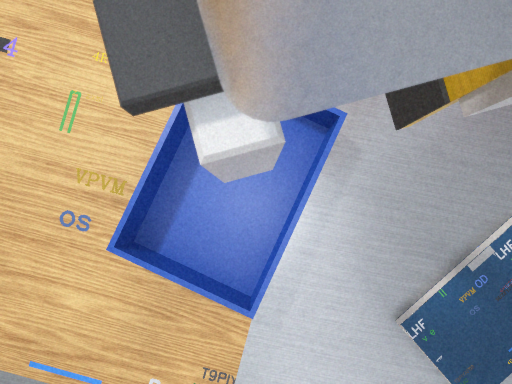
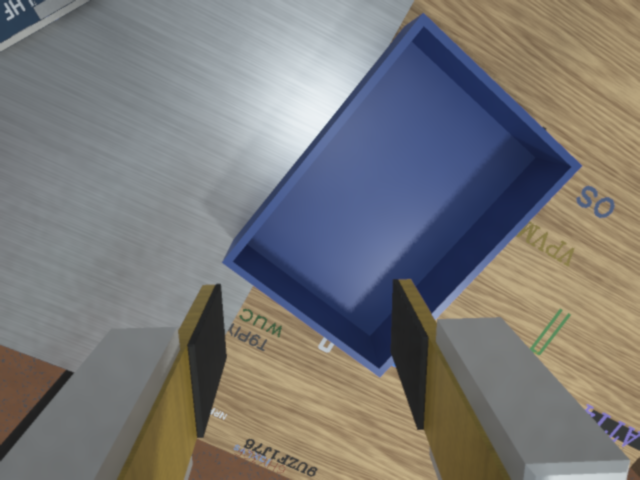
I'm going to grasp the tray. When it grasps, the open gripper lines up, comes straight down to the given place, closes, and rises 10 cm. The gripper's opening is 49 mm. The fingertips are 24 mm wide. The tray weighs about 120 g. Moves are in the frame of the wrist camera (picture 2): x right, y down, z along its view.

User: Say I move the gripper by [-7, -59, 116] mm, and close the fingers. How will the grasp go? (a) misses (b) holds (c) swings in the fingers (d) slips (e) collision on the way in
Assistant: b
